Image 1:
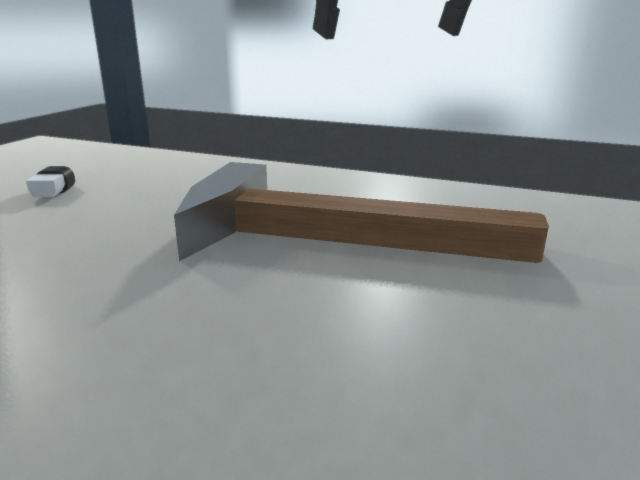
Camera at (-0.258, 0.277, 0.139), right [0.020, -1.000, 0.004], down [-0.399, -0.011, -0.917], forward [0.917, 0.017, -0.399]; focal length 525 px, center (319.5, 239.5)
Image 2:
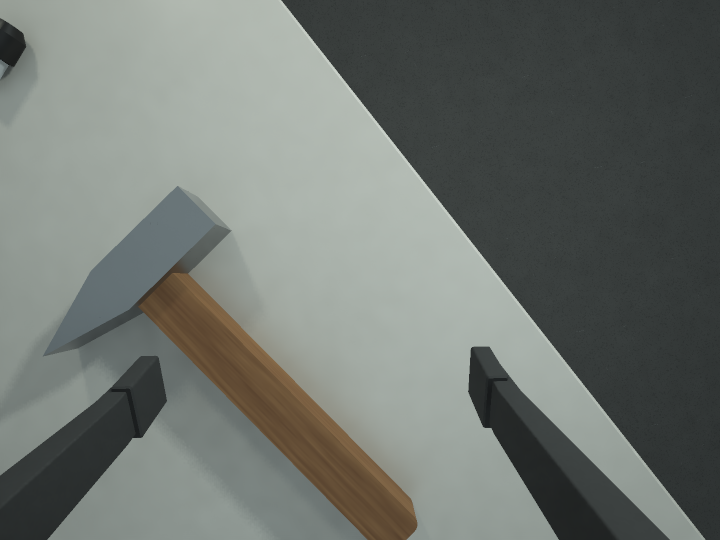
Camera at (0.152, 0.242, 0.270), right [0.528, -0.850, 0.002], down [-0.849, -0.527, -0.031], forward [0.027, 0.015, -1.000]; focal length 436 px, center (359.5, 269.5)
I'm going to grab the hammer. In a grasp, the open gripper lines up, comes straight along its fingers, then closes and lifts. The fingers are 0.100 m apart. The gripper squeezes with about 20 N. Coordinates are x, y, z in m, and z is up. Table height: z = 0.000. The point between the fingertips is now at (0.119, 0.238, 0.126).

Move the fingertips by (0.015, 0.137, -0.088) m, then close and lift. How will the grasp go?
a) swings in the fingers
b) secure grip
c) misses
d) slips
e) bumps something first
c

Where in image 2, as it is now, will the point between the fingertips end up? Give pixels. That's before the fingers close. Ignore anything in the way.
(130, 179)
